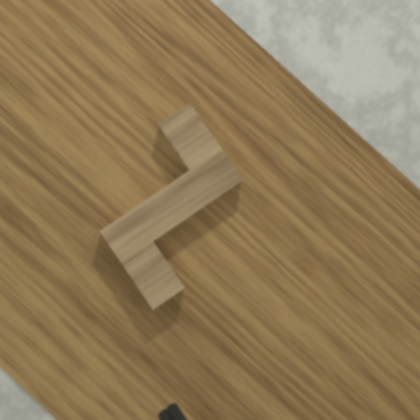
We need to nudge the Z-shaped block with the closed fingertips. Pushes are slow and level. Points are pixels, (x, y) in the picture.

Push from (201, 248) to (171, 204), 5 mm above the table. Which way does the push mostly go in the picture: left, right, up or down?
up

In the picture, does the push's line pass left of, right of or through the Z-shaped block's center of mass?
Through it

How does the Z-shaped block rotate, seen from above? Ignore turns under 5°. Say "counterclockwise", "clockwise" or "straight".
straight
